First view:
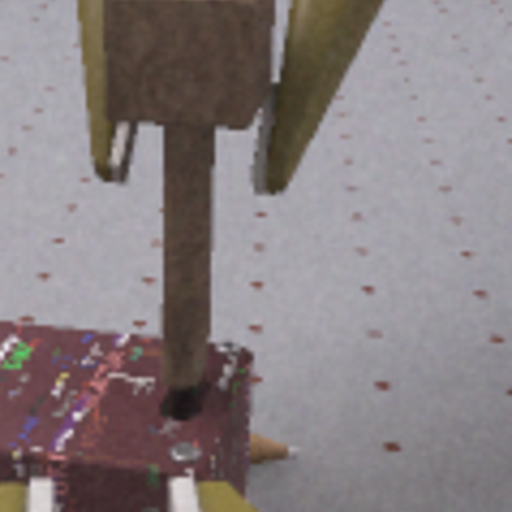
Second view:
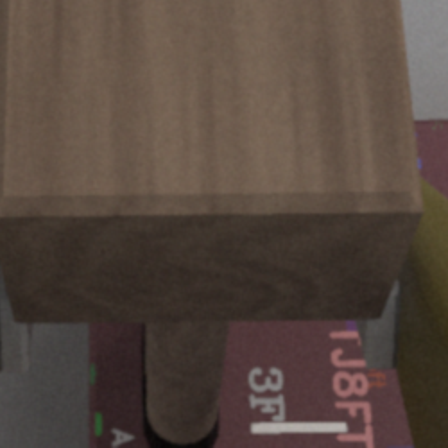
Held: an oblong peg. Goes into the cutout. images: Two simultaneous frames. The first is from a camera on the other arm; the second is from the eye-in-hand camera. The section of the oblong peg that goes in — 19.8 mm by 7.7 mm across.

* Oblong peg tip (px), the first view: [185, 367]
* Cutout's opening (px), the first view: [185, 397]
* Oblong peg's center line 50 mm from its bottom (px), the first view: [190, 136]
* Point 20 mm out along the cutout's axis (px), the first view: [187, 310]
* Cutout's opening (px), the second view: [179, 370]
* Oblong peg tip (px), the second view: [180, 352]
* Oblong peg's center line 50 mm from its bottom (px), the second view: [190, 182]
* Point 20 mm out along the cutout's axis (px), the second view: [182, 317]
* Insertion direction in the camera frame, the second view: [0.02, 0.51, 0.86]
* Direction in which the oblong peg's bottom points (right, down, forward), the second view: [0.02, 0.51, 0.86]
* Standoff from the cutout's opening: 7.0 mm
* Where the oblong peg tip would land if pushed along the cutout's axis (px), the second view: [180, 369]
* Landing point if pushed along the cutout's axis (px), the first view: [185, 398]
